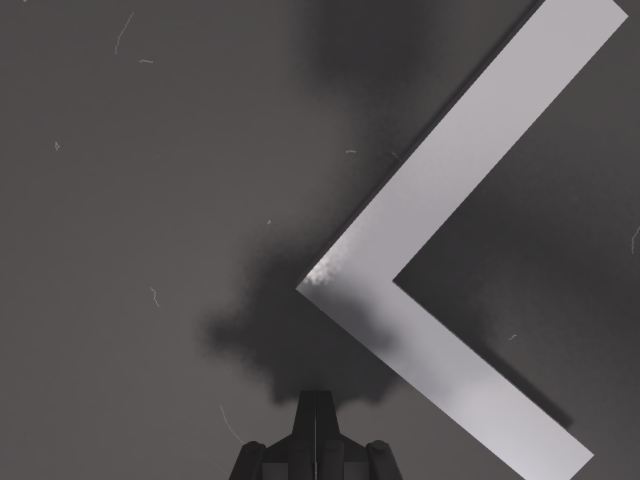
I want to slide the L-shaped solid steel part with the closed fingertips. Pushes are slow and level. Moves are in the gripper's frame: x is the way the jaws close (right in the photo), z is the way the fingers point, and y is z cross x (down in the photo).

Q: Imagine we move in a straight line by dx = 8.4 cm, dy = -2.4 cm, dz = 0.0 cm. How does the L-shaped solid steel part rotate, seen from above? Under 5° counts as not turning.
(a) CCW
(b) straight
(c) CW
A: a

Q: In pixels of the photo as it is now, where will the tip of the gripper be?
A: (514, 355)

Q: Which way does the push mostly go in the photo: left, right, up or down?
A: right

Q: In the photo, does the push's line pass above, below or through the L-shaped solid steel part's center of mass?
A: Below it

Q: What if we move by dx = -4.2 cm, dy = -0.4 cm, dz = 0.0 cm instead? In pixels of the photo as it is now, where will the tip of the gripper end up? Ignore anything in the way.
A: (217, 402)
